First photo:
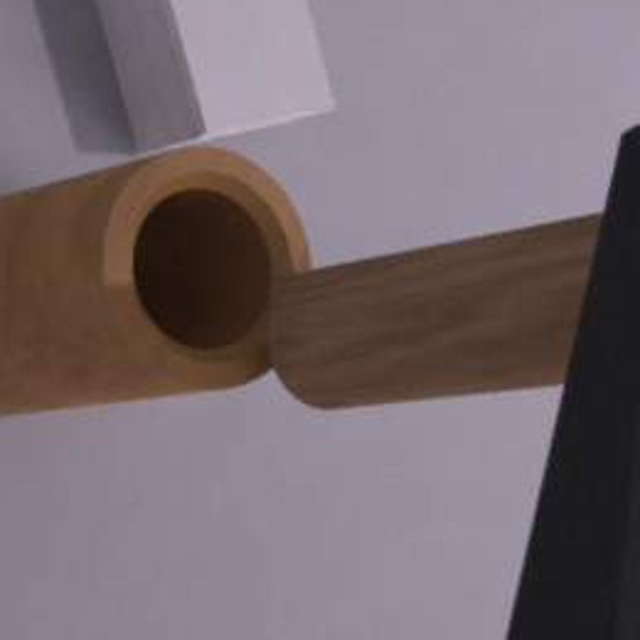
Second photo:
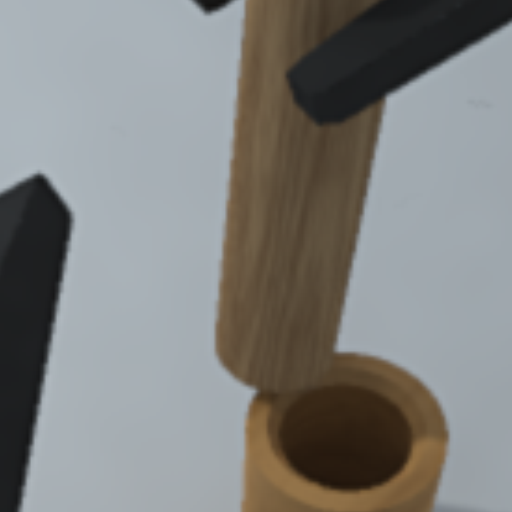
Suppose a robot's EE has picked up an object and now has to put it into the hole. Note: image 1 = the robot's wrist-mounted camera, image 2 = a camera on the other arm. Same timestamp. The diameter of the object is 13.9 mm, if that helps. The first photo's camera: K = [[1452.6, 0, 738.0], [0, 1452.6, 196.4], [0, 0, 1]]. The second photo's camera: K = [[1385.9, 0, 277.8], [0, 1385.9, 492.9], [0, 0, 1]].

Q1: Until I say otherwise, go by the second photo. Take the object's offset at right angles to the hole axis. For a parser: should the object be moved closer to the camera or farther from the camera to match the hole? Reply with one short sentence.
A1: It should be moved closer to the camera.
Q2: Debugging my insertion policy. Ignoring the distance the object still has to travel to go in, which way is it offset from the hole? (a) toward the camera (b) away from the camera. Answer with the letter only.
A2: b
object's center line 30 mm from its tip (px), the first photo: [533, 307]
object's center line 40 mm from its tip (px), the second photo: [314, 77]
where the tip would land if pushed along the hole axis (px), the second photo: [272, 358]
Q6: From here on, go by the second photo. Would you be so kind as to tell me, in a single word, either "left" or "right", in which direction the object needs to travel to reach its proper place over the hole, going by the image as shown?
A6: right
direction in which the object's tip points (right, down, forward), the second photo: [-0.10, 0.56, 0.82]
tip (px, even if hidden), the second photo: [273, 356]
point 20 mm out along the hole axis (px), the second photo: [364, 306]
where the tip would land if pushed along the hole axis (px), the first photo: [312, 340]
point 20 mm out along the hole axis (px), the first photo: [363, 237]
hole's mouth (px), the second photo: [347, 428]
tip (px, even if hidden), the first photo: [314, 340]
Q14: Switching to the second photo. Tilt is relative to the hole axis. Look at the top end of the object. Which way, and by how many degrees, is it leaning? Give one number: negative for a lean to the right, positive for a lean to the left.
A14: -3°
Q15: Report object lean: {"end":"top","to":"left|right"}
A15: {"end":"top","to":"right"}
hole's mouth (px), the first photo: [214, 266]
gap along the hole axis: 0.4 mm
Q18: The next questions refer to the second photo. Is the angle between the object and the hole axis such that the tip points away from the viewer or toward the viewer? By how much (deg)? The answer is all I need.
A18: away, 1°
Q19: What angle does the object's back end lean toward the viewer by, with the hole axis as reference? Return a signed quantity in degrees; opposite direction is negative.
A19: 1
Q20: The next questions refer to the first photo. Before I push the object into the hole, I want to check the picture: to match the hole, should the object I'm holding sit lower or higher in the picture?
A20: higher
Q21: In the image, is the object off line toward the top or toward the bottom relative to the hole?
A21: Toward the bottom
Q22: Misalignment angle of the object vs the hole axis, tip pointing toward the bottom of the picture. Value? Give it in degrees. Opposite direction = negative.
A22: 0
